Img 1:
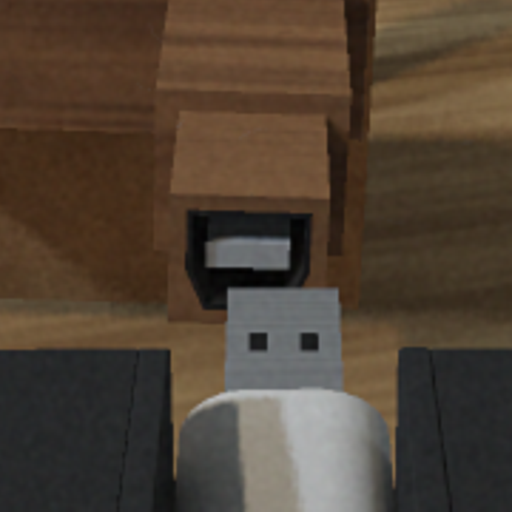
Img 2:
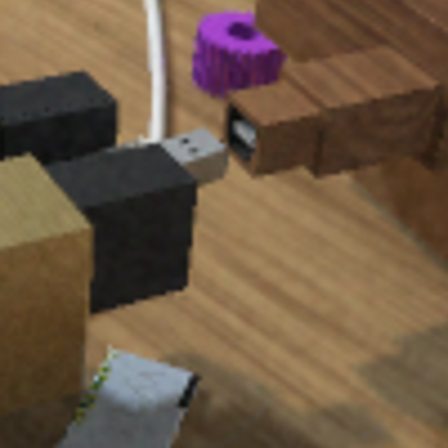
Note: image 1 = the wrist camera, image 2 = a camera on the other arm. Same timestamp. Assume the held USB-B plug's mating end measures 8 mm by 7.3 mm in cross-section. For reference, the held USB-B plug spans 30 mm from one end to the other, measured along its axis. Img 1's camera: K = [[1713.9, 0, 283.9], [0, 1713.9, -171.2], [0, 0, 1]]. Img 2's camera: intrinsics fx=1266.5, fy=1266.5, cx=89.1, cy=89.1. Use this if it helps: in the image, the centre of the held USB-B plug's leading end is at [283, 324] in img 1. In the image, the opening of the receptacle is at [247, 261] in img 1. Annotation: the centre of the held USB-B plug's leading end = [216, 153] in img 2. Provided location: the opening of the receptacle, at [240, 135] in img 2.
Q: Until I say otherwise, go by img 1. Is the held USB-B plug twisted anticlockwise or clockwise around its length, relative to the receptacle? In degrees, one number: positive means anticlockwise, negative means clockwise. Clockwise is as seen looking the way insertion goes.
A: 2
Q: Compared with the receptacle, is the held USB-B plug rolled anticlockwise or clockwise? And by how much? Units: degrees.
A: Anticlockwise, 2 deg
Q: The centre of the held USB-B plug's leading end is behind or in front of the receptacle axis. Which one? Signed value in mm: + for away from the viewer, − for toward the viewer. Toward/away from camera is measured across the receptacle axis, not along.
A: 0.9
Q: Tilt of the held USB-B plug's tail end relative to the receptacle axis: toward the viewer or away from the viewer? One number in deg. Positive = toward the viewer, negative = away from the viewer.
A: -8
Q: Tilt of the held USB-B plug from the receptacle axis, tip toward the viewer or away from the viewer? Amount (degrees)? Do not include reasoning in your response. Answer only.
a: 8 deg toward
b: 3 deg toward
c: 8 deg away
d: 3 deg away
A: a
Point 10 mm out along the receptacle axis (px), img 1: [245, 340]
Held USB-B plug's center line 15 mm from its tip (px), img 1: [284, 486]
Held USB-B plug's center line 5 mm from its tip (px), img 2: [192, 162]
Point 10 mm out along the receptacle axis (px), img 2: [194, 145]
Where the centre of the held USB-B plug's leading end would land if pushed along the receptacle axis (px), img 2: [248, 146]
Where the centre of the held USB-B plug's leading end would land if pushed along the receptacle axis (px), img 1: [283, 271]
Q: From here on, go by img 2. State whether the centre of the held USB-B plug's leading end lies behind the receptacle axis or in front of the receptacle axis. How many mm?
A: In front, 1.7 mm
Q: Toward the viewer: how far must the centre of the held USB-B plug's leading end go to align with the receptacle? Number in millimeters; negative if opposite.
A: -1.7
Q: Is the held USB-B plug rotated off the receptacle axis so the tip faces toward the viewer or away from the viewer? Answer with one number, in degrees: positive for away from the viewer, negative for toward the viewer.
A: -4
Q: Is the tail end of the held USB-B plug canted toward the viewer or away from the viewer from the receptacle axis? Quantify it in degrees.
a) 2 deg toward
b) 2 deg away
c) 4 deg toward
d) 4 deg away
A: d
